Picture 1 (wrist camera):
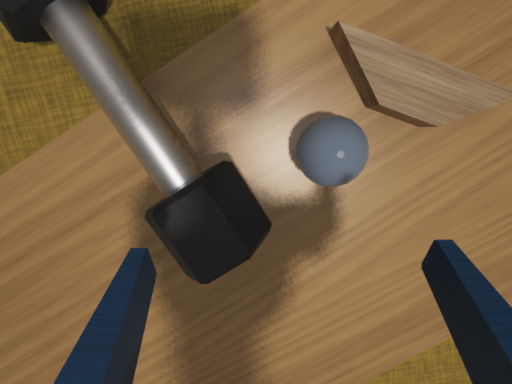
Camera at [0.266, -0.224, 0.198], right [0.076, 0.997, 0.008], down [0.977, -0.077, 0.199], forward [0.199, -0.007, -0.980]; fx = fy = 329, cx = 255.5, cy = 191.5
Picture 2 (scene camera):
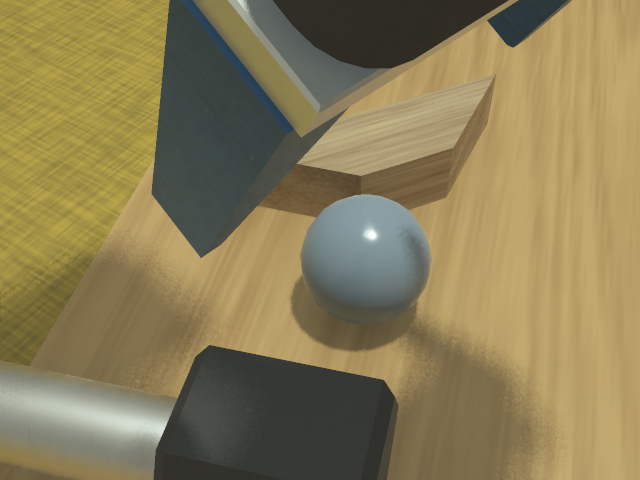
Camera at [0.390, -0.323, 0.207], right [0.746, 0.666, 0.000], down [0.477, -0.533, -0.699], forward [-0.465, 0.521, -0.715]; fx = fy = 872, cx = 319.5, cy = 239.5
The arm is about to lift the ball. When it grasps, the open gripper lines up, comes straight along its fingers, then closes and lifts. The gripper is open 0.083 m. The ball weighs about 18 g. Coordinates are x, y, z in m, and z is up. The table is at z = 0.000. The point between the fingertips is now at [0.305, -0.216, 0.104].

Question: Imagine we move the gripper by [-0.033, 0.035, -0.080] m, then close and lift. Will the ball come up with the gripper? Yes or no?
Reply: Yes
